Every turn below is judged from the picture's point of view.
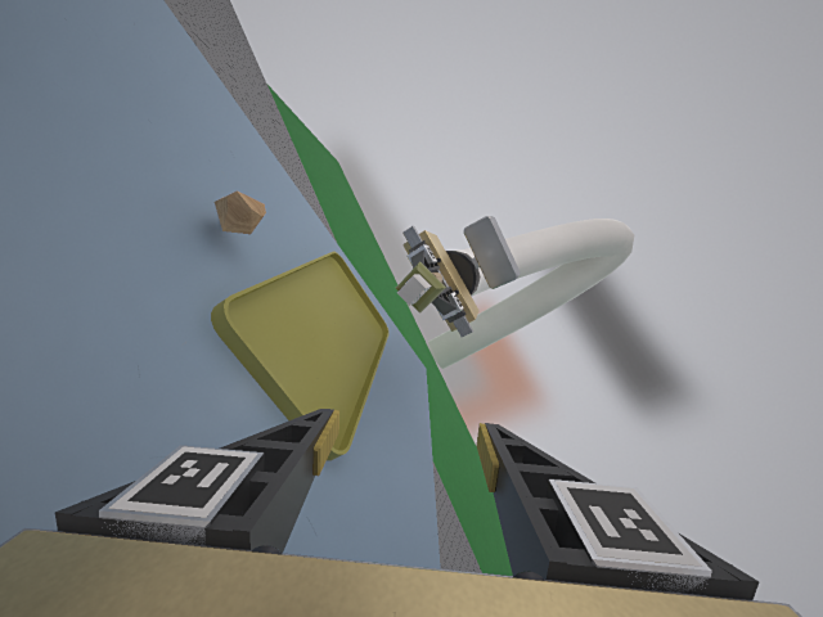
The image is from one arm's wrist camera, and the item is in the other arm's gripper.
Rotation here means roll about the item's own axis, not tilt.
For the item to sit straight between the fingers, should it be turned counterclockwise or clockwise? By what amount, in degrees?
Clockwise, 15.7°
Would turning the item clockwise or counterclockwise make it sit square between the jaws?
Clockwise
